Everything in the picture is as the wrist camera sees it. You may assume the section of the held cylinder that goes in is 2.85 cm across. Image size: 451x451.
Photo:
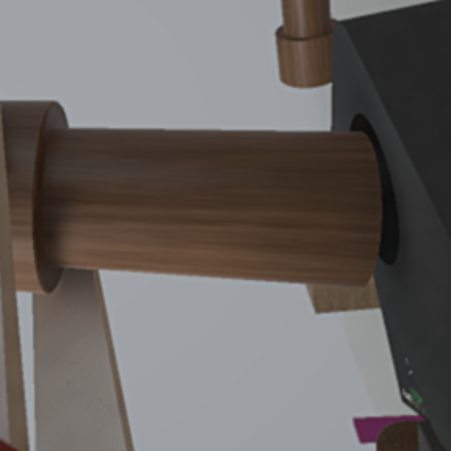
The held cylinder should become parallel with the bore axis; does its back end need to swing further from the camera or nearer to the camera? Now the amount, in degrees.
3.2° further

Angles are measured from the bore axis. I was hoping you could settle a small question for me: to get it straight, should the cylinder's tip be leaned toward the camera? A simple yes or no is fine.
Yes

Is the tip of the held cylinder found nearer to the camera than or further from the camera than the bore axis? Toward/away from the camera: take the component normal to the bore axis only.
Nearer

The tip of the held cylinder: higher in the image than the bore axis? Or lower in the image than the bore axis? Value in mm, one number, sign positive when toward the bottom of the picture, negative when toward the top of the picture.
3

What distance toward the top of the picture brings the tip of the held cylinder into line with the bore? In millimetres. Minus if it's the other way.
3

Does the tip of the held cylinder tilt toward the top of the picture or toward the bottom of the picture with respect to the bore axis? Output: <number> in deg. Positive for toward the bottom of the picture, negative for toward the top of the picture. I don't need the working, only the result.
10.6

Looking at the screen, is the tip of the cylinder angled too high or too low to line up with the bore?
Too low

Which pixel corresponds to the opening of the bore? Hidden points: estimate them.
[371, 188]

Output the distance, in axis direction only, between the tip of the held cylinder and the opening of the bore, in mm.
4

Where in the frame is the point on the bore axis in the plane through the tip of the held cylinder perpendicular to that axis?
[348, 191]

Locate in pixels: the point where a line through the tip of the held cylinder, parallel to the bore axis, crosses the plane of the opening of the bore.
[381, 205]
